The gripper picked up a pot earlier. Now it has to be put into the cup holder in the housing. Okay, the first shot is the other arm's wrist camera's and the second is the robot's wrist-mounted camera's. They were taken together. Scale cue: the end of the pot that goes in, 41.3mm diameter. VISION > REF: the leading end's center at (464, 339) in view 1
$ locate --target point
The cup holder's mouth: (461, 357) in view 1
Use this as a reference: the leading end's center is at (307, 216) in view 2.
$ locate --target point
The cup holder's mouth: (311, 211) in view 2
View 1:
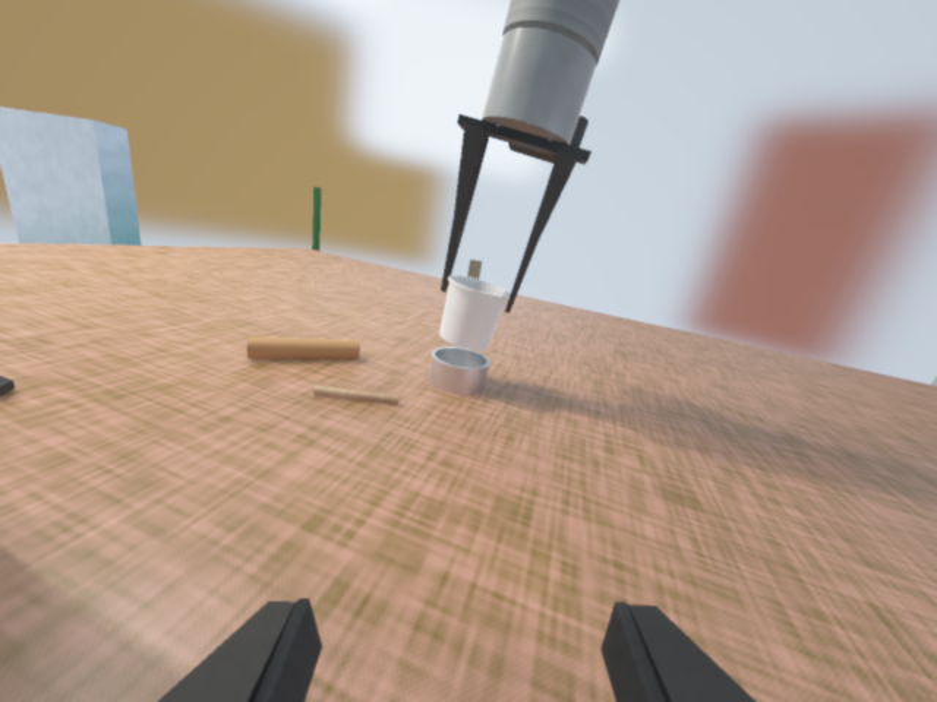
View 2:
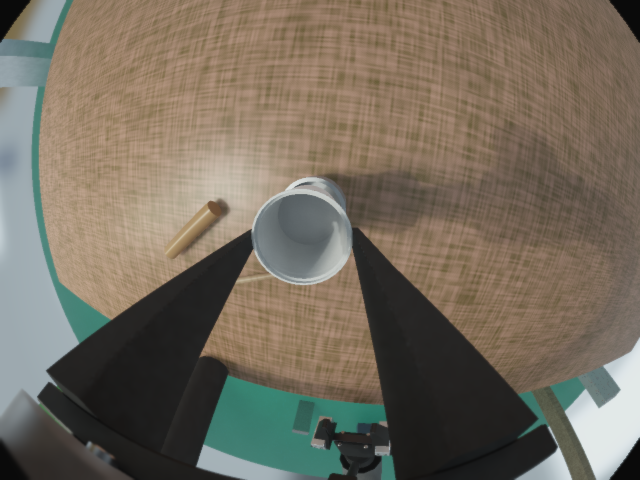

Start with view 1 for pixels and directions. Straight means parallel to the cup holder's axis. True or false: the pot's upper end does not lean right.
false

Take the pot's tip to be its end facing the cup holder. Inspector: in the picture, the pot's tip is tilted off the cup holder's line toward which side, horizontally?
Left

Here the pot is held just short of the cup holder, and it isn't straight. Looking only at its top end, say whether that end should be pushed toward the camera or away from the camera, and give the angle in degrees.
Away from the camera, 2.7°

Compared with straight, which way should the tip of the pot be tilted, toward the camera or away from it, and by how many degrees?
Toward the camera, 2.7°
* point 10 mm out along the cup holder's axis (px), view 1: (463, 345)
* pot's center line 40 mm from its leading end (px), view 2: (302, 236)
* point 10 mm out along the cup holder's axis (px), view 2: (309, 214)
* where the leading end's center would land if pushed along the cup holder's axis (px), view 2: (311, 211)
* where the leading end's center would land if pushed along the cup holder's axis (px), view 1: (461, 357)

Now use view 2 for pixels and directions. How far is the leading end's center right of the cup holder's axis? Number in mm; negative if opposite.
0.0
